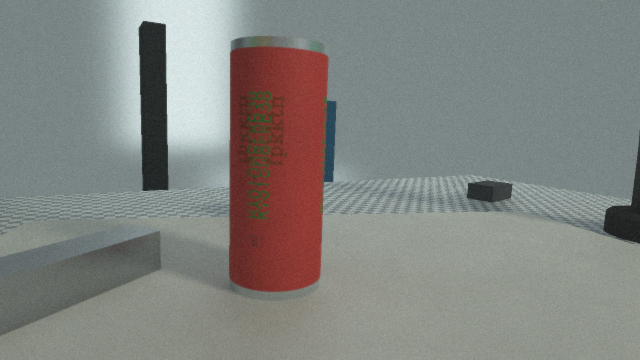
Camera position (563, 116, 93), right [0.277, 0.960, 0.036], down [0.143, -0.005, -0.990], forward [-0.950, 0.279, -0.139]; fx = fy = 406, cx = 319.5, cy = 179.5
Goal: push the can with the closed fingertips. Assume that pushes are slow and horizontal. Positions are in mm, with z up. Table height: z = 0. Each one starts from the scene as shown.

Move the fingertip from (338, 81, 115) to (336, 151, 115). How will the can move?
It starts to tip over.

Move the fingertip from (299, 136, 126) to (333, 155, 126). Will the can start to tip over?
Yes.
